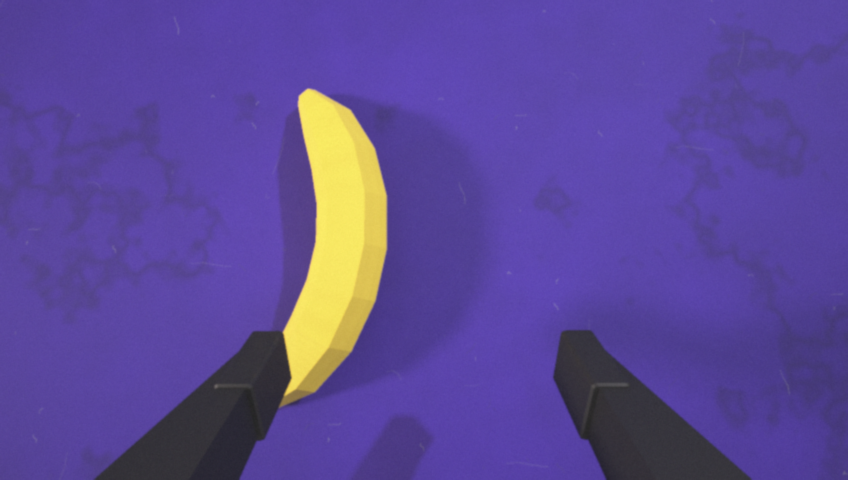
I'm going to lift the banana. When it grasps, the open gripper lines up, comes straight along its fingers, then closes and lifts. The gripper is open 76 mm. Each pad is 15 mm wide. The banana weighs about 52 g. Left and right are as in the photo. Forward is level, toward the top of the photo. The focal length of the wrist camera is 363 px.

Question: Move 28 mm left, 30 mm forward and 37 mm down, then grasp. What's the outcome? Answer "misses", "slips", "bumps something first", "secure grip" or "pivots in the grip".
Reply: secure grip

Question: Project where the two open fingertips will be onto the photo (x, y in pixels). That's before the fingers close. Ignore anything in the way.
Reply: [254, 259] and [447, 259]

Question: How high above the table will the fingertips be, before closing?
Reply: 12 mm

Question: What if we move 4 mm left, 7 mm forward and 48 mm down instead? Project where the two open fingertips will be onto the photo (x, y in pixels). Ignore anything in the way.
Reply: [320, 316] and [503, 316]

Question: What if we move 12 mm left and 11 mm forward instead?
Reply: [250, 315] and [514, 315]
